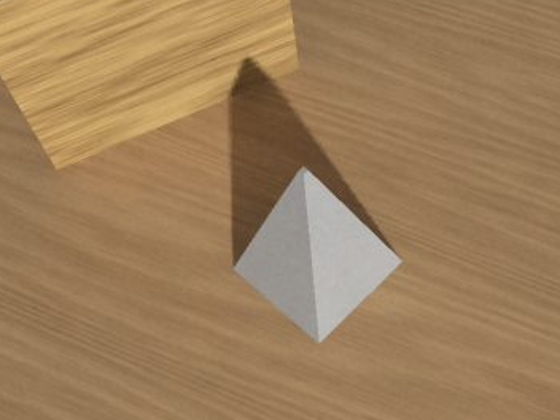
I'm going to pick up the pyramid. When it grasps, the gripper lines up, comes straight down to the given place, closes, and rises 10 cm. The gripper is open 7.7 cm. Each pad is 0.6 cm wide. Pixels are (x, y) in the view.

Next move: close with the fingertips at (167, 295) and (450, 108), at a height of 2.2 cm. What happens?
It's held firmly, and lifts cleanly.
